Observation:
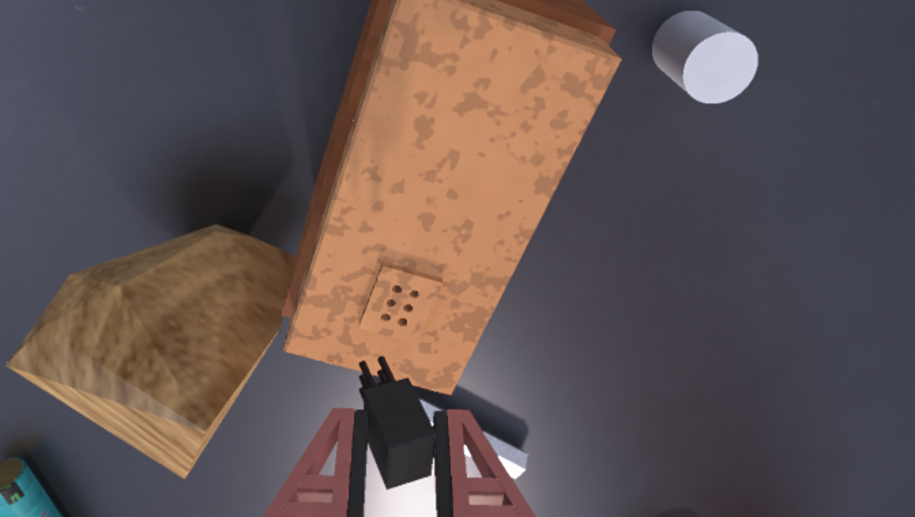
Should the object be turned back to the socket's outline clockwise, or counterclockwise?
clockwise
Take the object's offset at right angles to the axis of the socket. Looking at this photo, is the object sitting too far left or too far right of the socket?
It's sitting too far left.
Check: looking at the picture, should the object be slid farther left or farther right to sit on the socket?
Farther right
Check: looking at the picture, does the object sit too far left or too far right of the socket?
Too far left
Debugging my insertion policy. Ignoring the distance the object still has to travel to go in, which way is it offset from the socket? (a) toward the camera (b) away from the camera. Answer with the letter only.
b
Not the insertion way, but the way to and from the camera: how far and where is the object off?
6 mm too far from the camera
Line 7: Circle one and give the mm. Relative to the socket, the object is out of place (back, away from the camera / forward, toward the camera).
Back, away from the camera, 6 mm
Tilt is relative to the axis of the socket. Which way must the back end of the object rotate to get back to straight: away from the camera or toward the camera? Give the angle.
Toward the camera, 7°
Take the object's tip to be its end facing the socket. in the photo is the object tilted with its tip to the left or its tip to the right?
left
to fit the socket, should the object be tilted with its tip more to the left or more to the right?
right
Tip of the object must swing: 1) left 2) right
2
